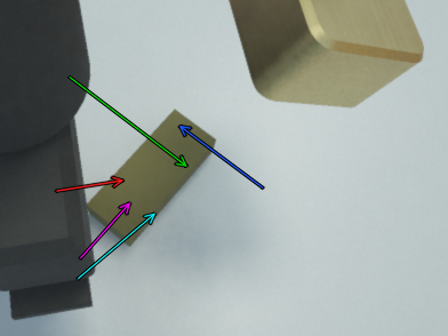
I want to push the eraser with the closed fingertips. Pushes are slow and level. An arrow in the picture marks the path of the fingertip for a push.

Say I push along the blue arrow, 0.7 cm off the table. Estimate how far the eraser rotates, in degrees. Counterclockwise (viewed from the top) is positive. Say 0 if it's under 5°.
42
